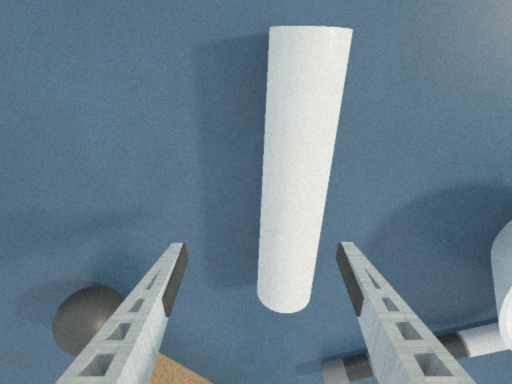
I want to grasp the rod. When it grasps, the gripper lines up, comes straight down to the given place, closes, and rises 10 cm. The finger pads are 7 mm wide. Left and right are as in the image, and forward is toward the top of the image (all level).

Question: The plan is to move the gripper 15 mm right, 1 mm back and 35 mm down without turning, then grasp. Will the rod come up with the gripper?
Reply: No

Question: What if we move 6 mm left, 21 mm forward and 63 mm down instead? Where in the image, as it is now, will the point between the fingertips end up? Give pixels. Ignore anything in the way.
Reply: [248, 139]

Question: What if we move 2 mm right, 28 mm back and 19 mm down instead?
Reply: [265, 274]

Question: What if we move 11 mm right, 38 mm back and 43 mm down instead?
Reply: [280, 257]

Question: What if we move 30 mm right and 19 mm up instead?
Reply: [368, 295]
